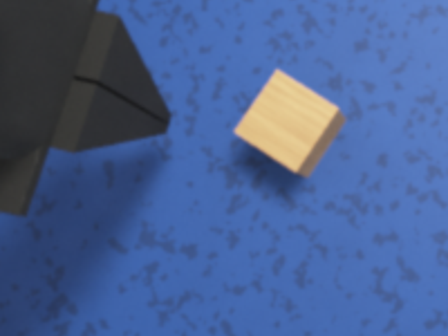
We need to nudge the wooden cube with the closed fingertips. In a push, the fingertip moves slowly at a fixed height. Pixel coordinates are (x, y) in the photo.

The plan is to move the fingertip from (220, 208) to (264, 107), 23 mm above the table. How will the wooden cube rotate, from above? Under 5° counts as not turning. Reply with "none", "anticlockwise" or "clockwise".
clockwise
